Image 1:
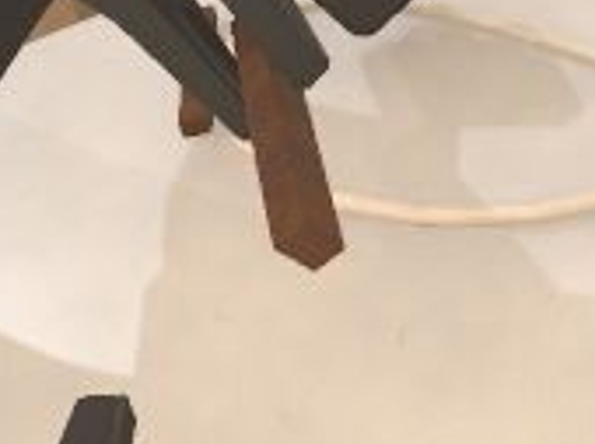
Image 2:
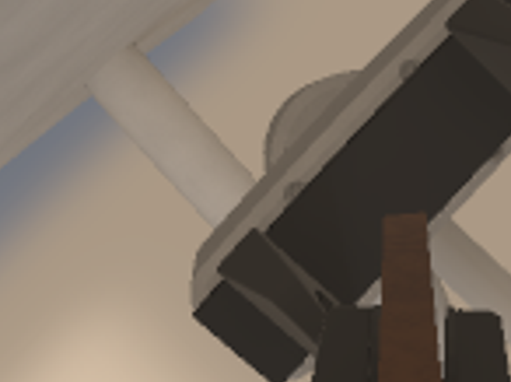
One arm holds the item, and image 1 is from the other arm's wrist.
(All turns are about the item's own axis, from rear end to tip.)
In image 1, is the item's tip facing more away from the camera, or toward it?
Toward
